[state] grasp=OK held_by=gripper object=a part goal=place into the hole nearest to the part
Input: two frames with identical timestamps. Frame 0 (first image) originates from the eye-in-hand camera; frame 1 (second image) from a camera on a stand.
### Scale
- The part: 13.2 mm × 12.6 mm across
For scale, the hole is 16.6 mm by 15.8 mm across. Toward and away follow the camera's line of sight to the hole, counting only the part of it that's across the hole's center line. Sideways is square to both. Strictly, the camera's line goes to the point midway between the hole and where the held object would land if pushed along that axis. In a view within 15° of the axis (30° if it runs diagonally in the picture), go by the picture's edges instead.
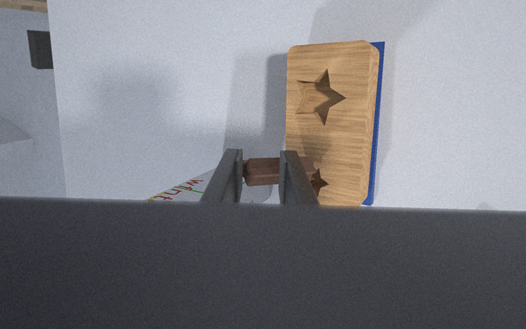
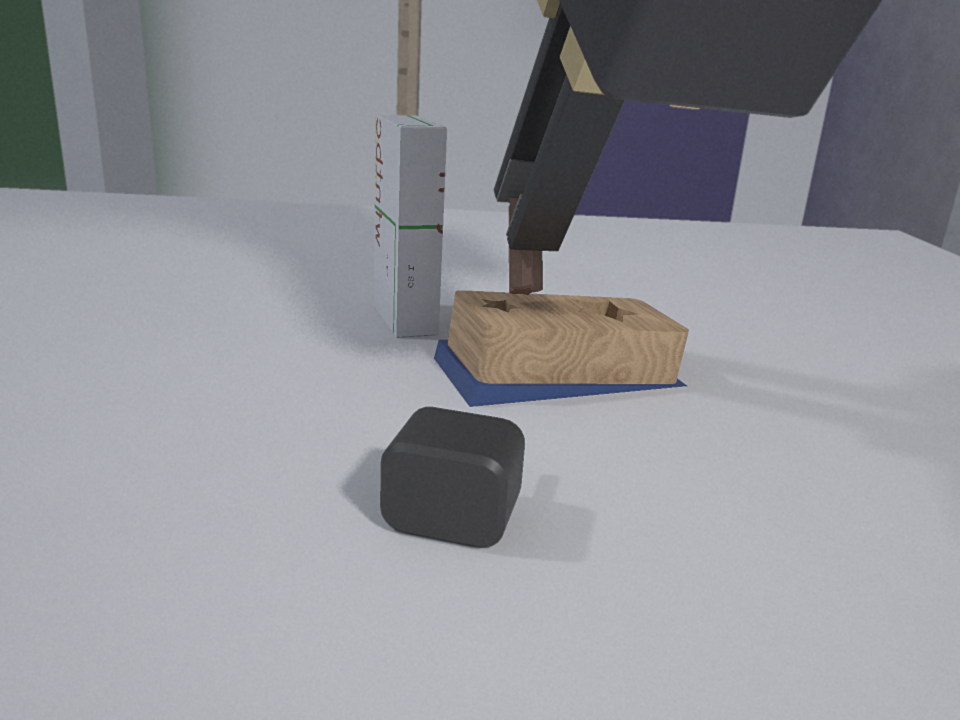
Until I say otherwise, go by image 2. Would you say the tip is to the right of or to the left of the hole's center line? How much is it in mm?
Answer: Right, 8 mm

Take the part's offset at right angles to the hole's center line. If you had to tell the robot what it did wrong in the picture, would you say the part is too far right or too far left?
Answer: I'd say it's too far right.

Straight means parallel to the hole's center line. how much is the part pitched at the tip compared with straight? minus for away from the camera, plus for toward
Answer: +32.0°

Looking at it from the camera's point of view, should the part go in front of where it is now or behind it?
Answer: front

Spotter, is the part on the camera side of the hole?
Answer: No

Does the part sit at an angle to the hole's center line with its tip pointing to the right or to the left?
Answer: Right

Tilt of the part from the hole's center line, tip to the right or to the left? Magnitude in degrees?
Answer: Right, 9.4°
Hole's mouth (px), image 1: (313, 181)
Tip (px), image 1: (310, 168)
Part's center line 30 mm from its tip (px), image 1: (257, 170)
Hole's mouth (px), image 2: (500, 305)
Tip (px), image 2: (524, 291)
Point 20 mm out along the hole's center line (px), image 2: (508, 252)
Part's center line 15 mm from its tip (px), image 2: (524, 253)
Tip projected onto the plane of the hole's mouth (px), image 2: (522, 306)
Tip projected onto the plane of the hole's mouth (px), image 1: (314, 165)

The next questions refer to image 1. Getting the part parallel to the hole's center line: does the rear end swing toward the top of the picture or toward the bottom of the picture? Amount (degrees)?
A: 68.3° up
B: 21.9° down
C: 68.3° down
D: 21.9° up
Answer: B

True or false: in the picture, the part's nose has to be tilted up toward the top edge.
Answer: True
